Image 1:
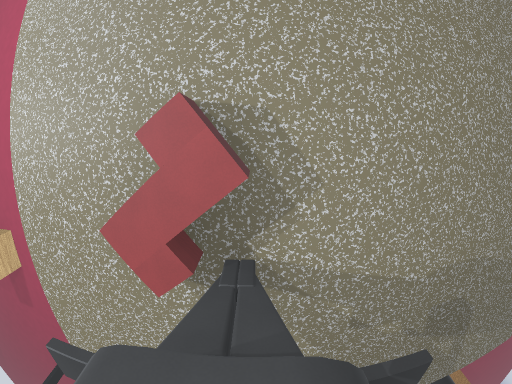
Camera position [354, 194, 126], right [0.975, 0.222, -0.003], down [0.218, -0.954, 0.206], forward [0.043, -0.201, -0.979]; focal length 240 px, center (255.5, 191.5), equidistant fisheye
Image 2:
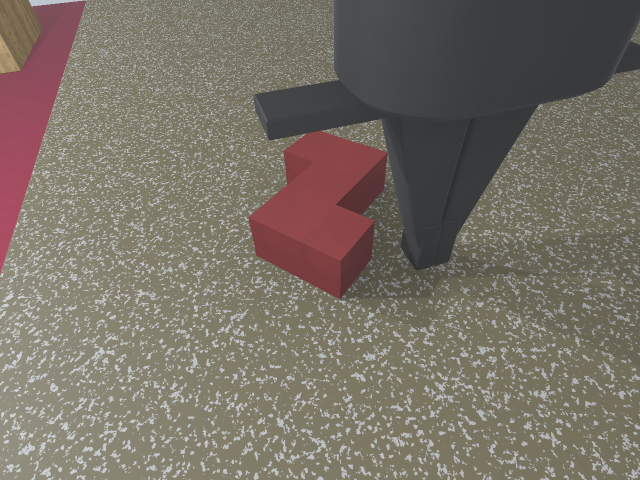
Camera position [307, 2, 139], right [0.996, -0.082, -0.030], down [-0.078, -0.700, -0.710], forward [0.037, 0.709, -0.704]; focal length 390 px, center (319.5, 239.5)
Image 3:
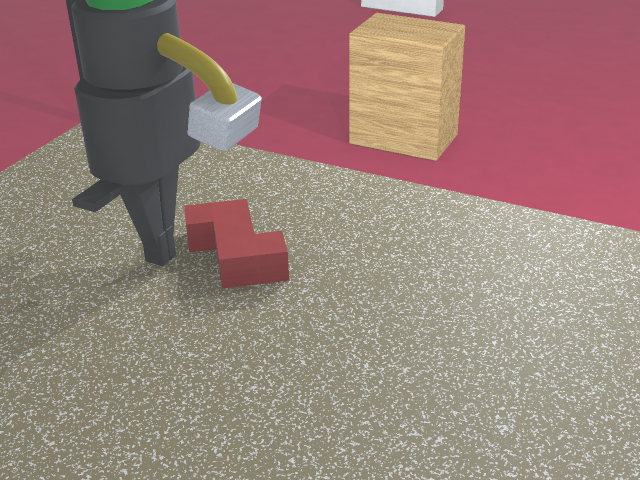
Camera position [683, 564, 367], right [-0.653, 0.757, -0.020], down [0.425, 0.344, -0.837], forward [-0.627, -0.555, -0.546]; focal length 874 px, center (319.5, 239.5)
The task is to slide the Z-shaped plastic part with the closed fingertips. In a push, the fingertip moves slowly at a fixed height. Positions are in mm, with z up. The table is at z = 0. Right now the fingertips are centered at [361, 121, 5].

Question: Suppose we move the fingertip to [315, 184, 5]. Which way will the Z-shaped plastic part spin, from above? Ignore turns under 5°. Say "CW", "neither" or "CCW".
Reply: CCW

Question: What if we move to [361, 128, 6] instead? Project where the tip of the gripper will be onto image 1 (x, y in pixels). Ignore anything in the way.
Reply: [242, 262]

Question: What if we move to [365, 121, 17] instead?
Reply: [246, 284]
